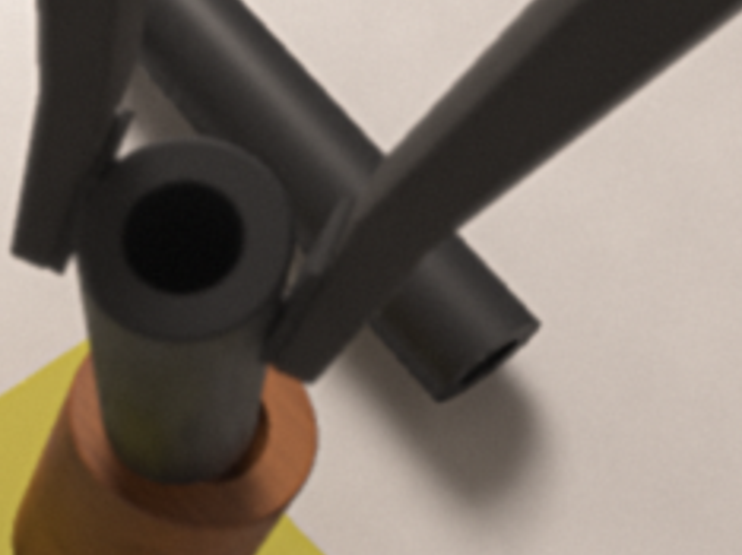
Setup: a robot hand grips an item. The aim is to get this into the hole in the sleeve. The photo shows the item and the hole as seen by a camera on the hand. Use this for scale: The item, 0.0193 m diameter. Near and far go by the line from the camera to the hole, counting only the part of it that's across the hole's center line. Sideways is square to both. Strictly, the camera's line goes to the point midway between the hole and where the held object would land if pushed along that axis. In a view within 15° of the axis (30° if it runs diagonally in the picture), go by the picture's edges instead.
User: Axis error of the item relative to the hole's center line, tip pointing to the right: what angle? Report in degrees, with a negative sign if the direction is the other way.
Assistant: 5
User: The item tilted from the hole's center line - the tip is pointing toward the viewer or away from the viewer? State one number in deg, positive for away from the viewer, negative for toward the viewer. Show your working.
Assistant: If it were straight, the item would be seen about 33° from end-on
It's seen about 11° from end-on
Its back end leans 33 - 11 = 22° toward the viewer, so its tip points away from the viewer
=> 22
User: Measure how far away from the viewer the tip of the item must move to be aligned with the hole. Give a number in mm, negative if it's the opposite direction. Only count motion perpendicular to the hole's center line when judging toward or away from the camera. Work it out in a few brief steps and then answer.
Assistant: Tip at (177, 411), hole at (193, 418)
Gap along the axis ≈ 3.9 mm
Pushed straight in, it lands at (170, 426)
Its miss has a component of 18.0 px toward the viewer
Scale that way ≈ 6.56 px/mm
Offset = 18.0 / 6.56 = 2.7 mm
=> 2.7
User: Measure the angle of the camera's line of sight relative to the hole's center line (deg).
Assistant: 33°
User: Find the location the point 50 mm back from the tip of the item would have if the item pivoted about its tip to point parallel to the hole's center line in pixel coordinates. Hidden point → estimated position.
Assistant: (299, 184)
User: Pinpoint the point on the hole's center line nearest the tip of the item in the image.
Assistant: (202, 403)
